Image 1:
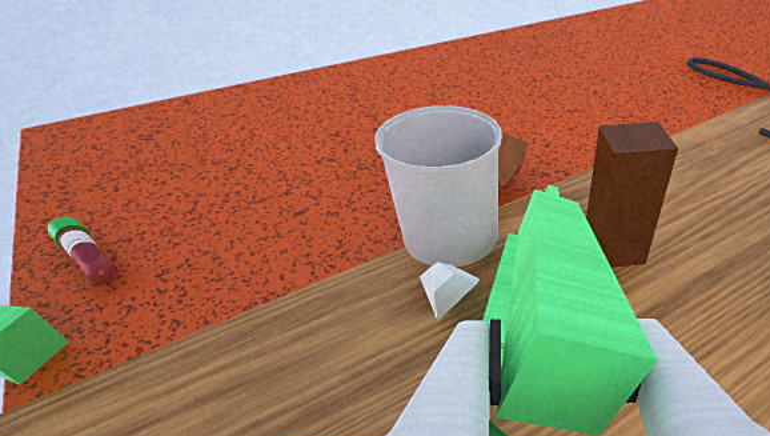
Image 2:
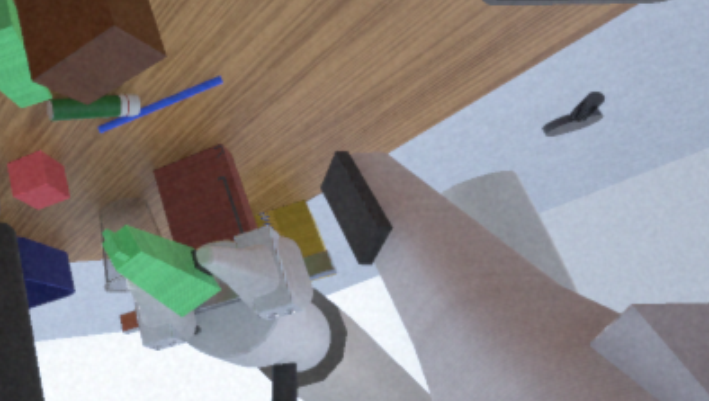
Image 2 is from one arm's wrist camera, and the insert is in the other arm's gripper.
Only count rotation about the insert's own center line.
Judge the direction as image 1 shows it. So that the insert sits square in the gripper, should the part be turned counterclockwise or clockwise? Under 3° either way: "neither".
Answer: Counterclockwise
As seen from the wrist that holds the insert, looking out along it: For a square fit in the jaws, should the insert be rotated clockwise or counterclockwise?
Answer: Counterclockwise
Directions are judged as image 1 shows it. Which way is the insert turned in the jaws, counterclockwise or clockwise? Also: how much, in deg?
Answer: Clockwise, 18.2°
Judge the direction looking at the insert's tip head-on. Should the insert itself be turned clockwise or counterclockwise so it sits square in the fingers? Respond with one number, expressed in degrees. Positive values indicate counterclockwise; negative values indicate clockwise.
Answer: -18.2
